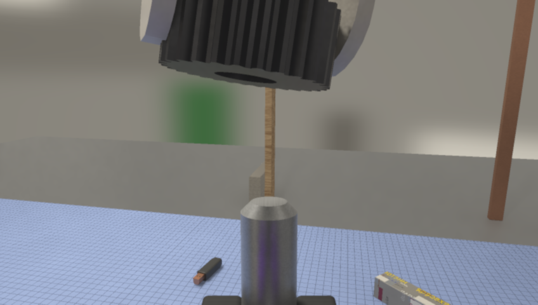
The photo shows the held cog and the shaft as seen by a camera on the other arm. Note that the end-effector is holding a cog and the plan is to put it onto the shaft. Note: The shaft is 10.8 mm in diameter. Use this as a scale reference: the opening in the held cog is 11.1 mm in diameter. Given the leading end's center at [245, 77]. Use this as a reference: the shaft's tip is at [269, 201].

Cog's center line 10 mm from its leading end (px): [253, 19]
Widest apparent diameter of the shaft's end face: 36 px
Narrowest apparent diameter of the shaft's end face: 10 px
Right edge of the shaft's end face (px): [287, 201]
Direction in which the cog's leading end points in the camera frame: [-0.14, 0.99, 0.09]
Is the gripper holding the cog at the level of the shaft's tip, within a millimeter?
No
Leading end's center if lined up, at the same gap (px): [269, 78]
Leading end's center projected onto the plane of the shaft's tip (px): [246, 202]
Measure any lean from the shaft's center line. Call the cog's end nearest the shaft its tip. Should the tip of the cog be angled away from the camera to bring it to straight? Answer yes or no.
yes
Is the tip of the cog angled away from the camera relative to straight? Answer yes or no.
no
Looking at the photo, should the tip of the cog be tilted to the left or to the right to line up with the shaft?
To the right.
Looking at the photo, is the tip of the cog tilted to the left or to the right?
To the left.
